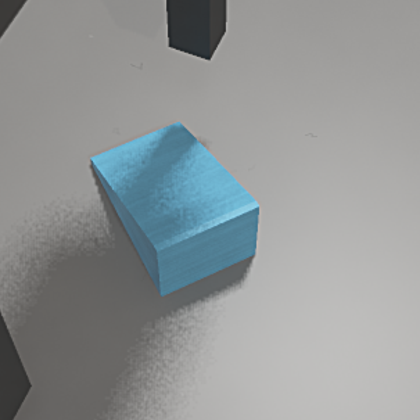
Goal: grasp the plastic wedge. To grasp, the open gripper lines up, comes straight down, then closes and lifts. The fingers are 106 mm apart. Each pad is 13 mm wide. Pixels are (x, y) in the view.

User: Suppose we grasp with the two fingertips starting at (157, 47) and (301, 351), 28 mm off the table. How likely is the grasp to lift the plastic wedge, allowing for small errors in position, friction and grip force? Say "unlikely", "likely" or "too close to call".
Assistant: unlikely
